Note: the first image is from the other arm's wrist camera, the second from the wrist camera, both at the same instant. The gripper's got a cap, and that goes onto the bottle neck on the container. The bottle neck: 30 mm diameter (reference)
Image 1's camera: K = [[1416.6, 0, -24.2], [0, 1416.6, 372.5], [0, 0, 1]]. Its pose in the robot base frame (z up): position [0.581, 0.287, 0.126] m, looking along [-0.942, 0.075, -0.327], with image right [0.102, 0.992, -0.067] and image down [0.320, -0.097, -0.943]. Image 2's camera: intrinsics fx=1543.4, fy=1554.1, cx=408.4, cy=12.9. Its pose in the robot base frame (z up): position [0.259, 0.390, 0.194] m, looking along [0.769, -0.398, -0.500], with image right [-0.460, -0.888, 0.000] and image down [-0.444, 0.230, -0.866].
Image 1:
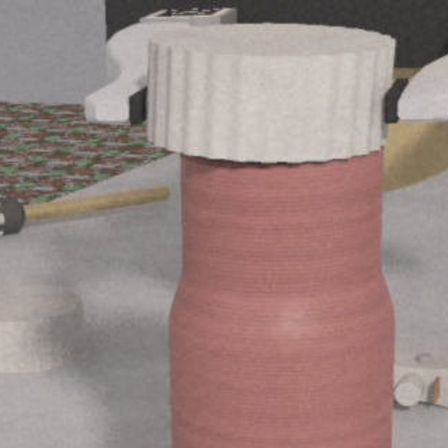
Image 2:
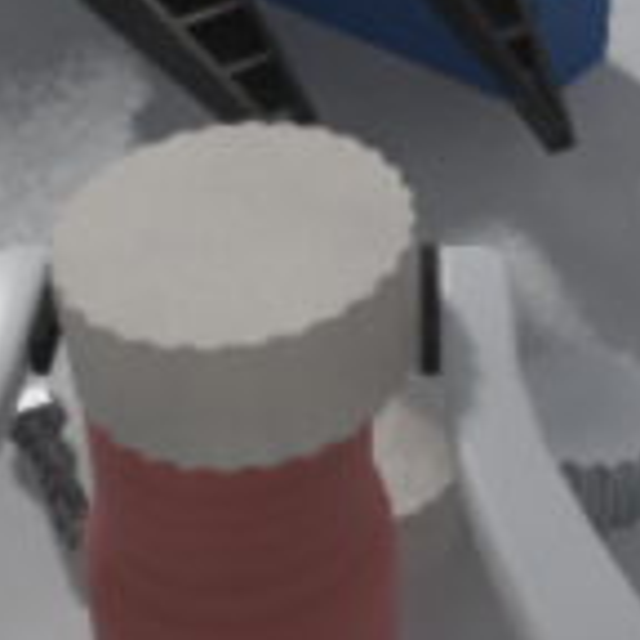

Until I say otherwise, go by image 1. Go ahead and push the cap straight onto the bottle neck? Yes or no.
No. Swing the cap's back end 3° left, pivoting on its lower end. Move the cap 2 mm right and 1 mm toward the camera. Then slide it straight on.
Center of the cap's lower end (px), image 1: x=264, y=136
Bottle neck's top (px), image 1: x=280, y=145
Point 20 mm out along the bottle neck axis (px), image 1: x=281, y=8
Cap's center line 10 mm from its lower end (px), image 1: x=268, y=69
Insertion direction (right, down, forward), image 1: [0.07, 0.94, 0.33]
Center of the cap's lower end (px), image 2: x=248, y=339
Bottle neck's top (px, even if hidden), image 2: x=225, y=346
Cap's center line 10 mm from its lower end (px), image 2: x=237, y=261
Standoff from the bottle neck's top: 1 mm
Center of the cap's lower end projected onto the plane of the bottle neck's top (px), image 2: x=249, y=348
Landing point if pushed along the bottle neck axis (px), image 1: x=264, y=144
